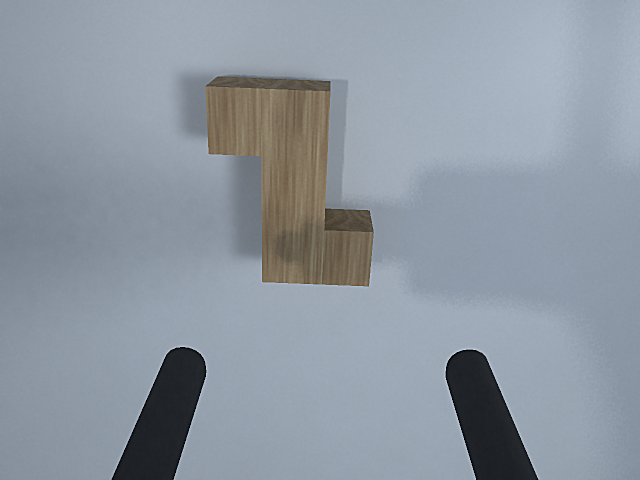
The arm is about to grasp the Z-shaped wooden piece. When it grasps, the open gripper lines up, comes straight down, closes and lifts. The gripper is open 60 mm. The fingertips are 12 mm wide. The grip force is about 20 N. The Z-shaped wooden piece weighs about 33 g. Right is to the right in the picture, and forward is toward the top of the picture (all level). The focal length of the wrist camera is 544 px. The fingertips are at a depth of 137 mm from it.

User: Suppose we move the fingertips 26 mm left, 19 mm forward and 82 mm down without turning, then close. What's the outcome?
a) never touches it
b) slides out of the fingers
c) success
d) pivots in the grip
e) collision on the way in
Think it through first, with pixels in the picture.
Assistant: Open fingertips: (176, 184) and (336, 185)
Their height above the table: 13 mm
Way in: clear.
The fingers overlap it by 9 mm from their tips.
Width at the pads: 22 mm
Once gripped, the pads press on it head-on.
Weight: about 33 g
Center of mass: (295, 184), 0 mm horizontally from the middle of where it's gripped
The pads can hold that.
Answer: c

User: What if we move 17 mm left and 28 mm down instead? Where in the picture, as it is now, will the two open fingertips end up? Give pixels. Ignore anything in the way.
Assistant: (170, 304) and (370, 306)

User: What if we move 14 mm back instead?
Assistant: (211, 408) and (439, 410)

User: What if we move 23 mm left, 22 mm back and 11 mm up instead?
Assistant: (114, 462) and (352, 464)
